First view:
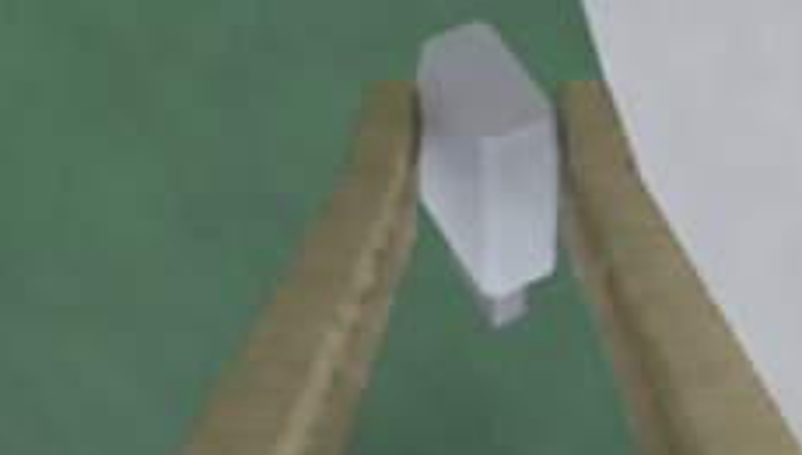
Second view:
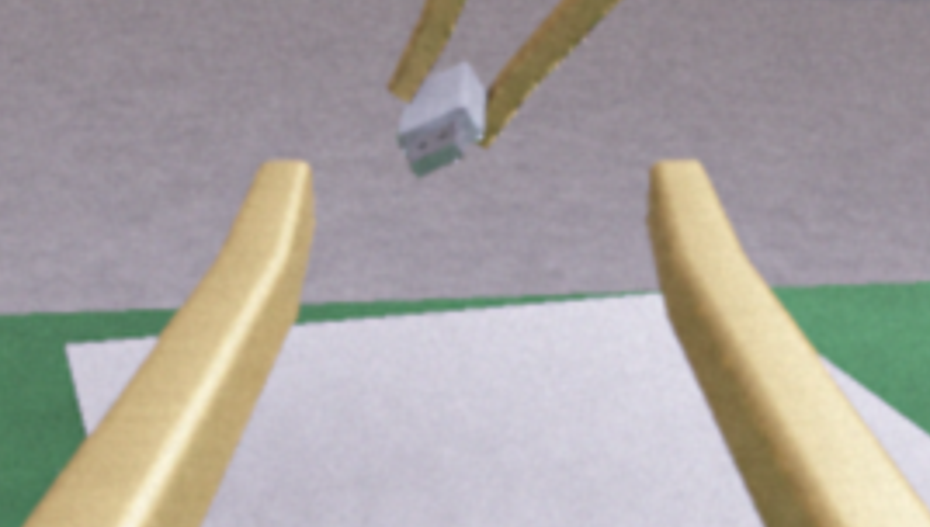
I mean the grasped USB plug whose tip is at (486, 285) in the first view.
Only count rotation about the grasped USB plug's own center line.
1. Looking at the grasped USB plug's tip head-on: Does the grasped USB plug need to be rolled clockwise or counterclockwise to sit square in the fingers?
Counterclockwise
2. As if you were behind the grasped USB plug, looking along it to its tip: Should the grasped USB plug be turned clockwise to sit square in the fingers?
Yes
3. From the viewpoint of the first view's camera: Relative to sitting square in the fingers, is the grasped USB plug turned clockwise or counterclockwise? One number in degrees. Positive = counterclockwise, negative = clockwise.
+29.0
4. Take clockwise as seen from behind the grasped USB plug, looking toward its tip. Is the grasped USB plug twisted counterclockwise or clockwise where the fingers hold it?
Counterclockwise
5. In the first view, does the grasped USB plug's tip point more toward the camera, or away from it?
Away
